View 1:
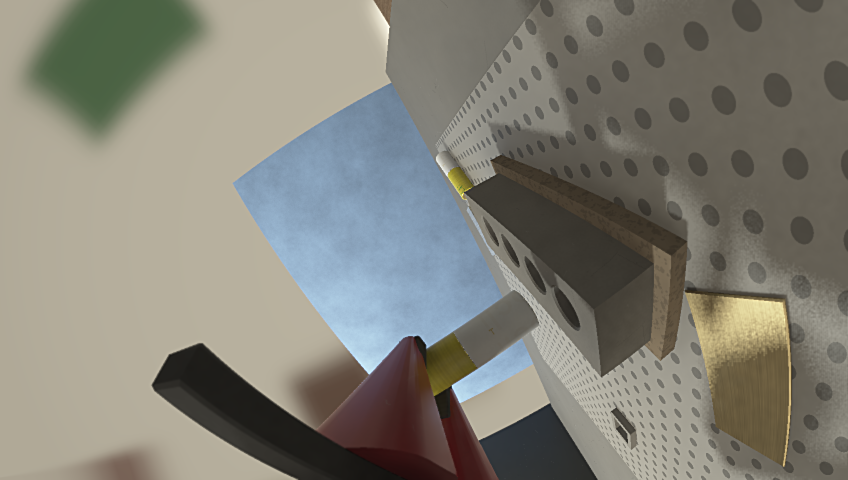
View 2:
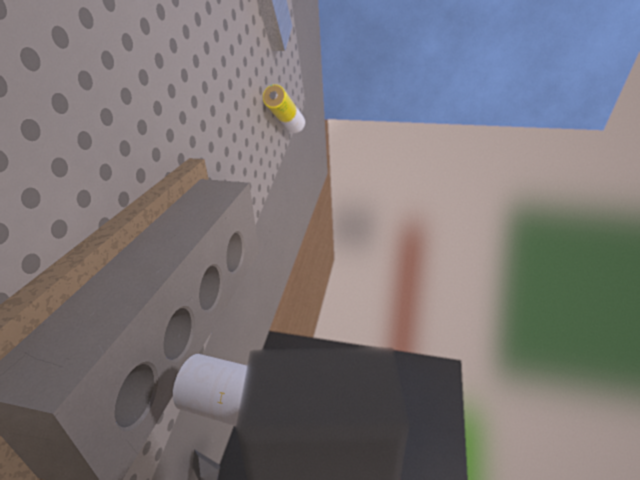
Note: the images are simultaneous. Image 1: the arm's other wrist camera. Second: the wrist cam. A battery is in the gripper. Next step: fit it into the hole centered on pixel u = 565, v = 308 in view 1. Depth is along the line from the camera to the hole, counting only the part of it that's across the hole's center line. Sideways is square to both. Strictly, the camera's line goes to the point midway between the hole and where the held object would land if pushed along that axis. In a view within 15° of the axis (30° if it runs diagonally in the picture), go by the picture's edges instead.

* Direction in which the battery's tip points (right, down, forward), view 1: [0.83, -0.55, 0.05]
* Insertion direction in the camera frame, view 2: [-0.98, -0.10, 0.20]
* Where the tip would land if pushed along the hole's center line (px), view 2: (156, 374)

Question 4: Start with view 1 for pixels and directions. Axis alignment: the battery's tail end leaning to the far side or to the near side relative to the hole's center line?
Near side

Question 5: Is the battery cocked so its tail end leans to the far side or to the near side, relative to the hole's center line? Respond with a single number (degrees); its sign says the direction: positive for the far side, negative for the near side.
-2
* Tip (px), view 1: (526, 307)
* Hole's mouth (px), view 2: (138, 395)
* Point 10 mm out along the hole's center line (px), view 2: (173, 402)

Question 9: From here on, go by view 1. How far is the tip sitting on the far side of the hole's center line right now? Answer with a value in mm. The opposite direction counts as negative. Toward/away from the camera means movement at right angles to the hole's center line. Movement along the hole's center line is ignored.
3.8

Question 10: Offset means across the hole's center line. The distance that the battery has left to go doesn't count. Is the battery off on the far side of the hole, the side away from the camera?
Yes
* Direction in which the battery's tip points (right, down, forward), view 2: [-0.95, -0.12, 0.29]
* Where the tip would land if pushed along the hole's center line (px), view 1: (551, 291)
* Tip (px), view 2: (189, 381)
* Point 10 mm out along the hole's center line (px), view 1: (538, 325)
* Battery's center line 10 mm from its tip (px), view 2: (222, 389)
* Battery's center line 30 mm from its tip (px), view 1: (447, 361)

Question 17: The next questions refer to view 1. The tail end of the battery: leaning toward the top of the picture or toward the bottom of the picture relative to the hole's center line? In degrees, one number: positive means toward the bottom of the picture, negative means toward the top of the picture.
6

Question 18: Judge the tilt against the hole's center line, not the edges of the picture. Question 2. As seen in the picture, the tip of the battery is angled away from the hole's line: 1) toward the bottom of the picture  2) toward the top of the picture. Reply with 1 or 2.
2
